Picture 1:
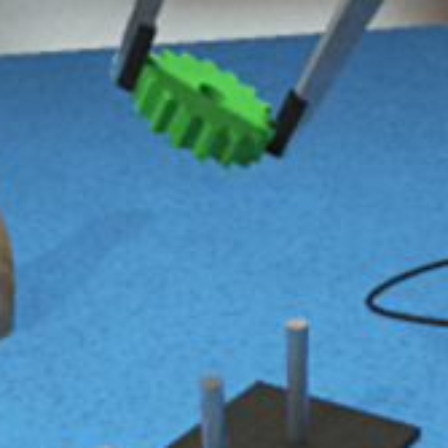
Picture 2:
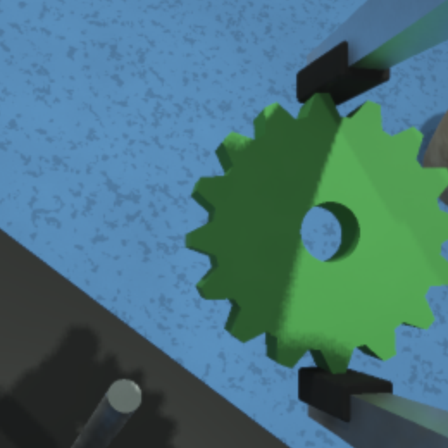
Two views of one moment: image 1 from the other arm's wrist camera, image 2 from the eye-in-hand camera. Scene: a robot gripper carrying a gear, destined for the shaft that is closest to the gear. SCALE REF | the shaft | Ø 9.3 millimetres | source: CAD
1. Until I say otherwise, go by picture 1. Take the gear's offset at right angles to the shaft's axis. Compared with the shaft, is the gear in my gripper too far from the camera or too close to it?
It's too far from the camera.
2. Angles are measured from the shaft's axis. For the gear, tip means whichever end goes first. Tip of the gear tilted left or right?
Left
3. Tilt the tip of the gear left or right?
Right
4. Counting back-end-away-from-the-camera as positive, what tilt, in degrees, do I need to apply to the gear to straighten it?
15 degrees
